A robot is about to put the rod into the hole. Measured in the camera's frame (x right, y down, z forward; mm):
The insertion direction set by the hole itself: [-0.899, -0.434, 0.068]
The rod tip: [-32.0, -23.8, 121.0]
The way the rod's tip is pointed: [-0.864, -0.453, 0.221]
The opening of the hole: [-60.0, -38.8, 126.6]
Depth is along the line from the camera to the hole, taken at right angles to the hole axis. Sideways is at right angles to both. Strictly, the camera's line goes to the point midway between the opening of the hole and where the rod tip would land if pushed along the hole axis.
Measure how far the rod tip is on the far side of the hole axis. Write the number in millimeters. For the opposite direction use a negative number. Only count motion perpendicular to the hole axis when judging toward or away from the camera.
-3.6

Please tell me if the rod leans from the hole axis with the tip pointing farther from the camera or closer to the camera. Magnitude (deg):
9° farther

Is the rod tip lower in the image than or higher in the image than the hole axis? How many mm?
1.2 mm lower
